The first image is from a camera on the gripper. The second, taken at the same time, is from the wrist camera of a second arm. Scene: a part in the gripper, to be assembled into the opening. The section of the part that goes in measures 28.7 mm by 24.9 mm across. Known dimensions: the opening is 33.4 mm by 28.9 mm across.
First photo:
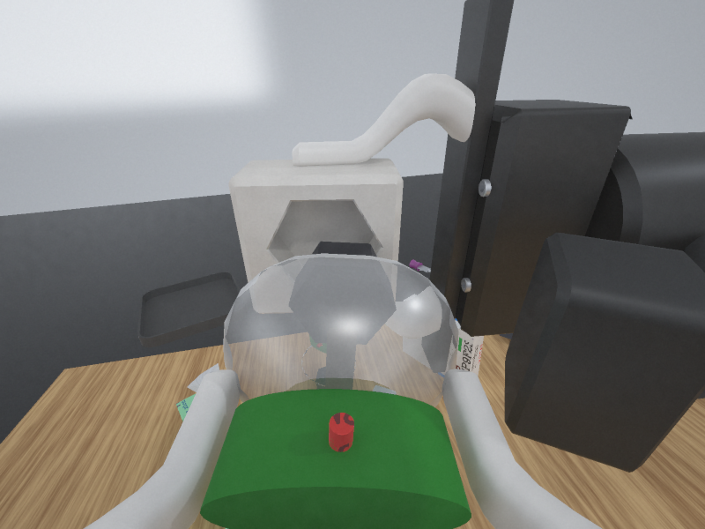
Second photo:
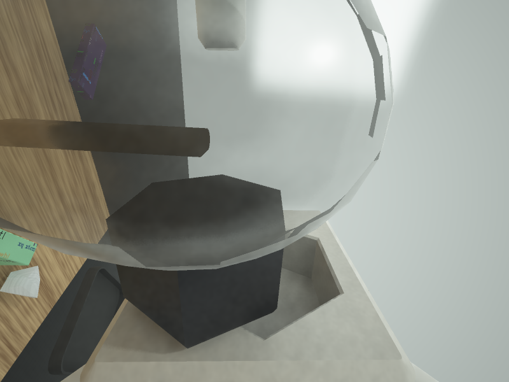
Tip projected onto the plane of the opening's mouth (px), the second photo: (210, 279)
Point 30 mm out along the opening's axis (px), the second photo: (263, 113)
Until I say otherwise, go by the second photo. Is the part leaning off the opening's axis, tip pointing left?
Yes
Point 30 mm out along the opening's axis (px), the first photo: (317, 312)
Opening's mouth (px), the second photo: (259, 261)
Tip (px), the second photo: (209, 277)
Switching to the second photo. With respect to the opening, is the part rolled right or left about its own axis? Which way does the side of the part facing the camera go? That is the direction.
Left
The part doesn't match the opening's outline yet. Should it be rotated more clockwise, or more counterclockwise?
It should be rotated more counterclockwise.
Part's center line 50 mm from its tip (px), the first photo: (339, 423)
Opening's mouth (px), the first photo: (324, 248)
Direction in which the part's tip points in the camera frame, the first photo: [-0.01, -0.47, 0.88]
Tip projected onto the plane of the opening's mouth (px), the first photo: (343, 276)
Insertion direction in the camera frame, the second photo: [-0.01, 0.92, 0.40]
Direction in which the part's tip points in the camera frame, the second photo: [-0.04, 0.92, 0.39]
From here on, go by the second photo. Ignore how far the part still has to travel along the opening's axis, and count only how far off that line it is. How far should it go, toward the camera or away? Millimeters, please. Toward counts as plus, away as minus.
-4.5 mm
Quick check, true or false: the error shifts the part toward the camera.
True
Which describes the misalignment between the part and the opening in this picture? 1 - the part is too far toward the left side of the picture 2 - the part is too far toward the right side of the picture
1
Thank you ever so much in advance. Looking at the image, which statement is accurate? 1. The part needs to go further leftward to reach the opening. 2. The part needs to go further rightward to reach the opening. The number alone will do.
2
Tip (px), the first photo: (343, 277)
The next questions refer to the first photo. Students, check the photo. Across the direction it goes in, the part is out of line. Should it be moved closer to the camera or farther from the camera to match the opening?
Closer
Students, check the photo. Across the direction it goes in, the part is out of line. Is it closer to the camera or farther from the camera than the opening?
Farther
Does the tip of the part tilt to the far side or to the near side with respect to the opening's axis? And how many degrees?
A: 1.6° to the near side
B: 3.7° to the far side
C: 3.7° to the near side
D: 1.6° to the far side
D
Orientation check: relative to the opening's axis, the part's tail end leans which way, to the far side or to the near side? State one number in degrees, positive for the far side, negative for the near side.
-1.6
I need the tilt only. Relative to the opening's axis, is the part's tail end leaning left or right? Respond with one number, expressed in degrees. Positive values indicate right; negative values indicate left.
-0.6
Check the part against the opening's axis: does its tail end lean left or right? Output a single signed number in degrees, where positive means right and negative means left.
-0.6
